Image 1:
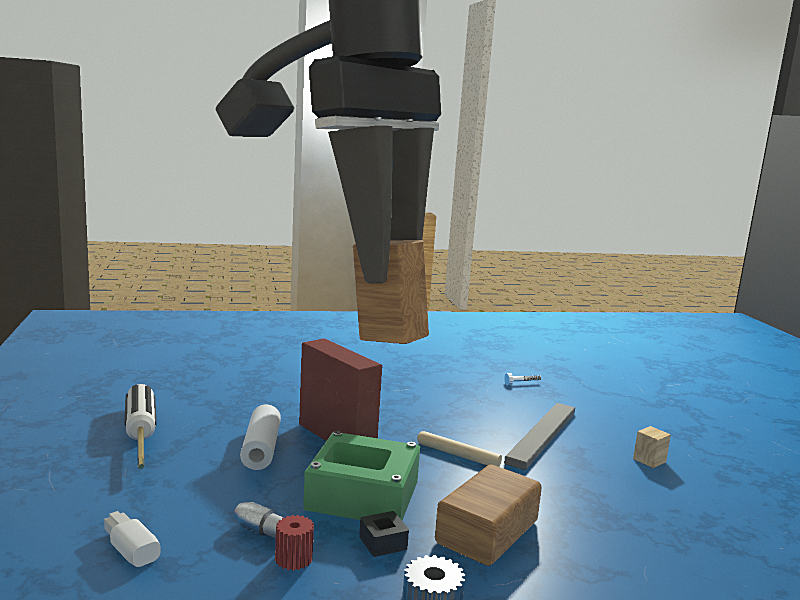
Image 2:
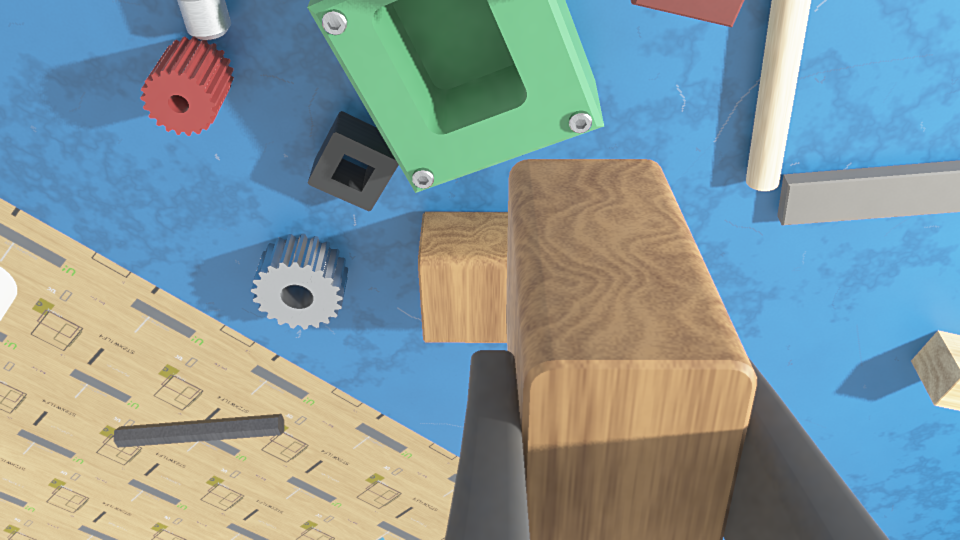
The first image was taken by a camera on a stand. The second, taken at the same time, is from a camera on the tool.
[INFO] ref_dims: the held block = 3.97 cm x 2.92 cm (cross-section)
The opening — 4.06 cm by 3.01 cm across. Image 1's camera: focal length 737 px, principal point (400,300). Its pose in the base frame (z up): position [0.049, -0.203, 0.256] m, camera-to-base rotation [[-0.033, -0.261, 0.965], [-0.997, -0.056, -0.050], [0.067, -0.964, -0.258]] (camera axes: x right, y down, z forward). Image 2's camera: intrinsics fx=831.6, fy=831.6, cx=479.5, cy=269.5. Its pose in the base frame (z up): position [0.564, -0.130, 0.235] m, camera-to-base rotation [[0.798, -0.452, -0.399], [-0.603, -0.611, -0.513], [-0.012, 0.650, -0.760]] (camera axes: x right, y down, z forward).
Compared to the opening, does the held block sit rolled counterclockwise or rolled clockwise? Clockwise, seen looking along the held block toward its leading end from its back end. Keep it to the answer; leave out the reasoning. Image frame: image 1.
clockwise

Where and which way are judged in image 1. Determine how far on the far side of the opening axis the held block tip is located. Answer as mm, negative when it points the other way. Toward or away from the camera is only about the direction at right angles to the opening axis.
21.4

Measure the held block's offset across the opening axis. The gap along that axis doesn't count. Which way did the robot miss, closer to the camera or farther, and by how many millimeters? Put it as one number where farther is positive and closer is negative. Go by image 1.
+21.4 mm

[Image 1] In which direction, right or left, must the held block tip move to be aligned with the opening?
left

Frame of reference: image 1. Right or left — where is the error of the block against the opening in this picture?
Right

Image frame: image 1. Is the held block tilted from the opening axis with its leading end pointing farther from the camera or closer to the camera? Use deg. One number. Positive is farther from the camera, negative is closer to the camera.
-6

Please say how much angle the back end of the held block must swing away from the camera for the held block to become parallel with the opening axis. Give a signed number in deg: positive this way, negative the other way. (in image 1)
-6
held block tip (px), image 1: (394,337)
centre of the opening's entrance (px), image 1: (358,455)
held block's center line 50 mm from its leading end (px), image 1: (389,263)
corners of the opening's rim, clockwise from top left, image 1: (335,441), (392,450), (382,470), (321,460)
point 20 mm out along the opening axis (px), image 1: (359,427)
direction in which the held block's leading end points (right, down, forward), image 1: [0.06, 0.99, 0.15]
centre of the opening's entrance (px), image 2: (451,59)
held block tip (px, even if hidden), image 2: (580,249)
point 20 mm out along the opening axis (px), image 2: (448,96)
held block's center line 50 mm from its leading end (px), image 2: (615,415)
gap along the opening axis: 76.3 mm
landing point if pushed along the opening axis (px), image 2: (557,70)
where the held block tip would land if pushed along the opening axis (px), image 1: (387,442)
